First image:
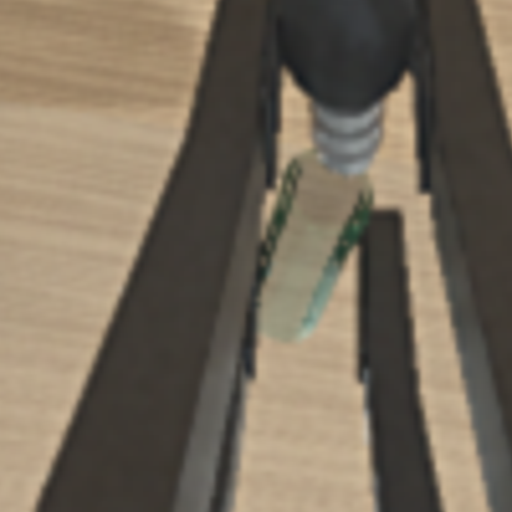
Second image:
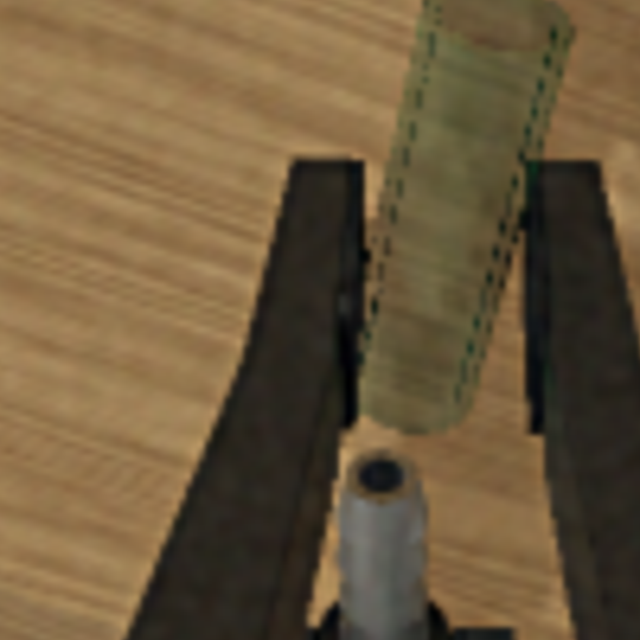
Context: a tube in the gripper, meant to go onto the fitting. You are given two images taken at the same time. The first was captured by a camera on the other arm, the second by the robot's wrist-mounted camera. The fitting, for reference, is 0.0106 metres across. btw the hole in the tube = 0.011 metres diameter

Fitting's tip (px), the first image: (347, 148)
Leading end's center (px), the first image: (328, 188)
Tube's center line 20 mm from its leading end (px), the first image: (307, 242)
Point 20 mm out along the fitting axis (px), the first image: (347, 208)
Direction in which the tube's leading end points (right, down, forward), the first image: [0.13, -0.60, -0.79]
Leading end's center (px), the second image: (407, 387)
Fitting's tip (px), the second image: (381, 476)
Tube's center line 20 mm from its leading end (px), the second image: (443, 242)
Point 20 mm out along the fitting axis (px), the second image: (379, 337)
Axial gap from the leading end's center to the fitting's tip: 13.2 mm
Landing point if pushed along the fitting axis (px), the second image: (407, 476)
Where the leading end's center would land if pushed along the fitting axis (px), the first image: (327, 148)

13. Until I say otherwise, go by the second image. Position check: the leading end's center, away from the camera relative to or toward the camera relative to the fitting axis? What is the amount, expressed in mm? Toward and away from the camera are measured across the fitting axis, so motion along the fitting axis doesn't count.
Toward, 0.1 mm

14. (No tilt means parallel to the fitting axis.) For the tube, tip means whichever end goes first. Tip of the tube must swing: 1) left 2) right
2

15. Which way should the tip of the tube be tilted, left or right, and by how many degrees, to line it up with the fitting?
Right, 10 degrees

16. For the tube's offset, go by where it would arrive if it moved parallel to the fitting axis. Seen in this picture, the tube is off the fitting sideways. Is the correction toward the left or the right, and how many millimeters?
Toward the left, 2.8 mm

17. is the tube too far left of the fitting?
no

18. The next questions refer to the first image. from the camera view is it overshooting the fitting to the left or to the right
to the left

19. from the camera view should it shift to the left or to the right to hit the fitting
to the right
